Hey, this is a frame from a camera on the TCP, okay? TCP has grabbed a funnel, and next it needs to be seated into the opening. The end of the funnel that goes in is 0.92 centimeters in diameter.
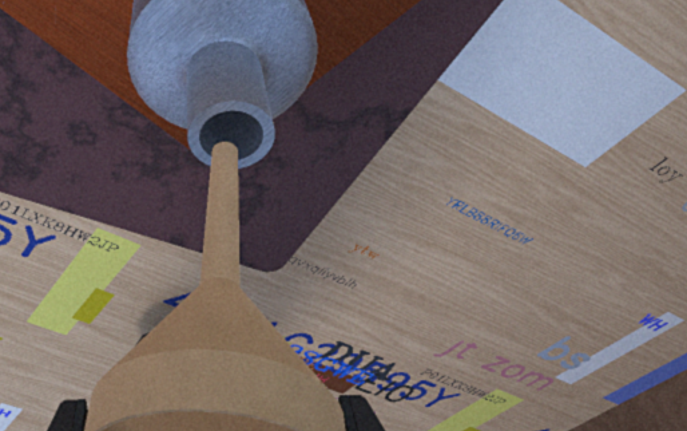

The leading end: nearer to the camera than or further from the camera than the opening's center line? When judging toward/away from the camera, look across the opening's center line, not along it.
further
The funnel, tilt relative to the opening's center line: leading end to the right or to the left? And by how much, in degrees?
right, 5°
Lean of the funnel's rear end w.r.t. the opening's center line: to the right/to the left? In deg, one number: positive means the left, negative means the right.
+5
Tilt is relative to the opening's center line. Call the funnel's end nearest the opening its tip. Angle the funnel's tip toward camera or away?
away
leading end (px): (225, 151)
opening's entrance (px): (231, 136)
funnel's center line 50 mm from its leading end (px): (219, 302)
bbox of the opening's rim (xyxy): [199, 110, 263, 160]
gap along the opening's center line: 4 mm
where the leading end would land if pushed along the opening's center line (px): (224, 143)
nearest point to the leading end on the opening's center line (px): (232, 145)
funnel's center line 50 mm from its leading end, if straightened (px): (240, 296)
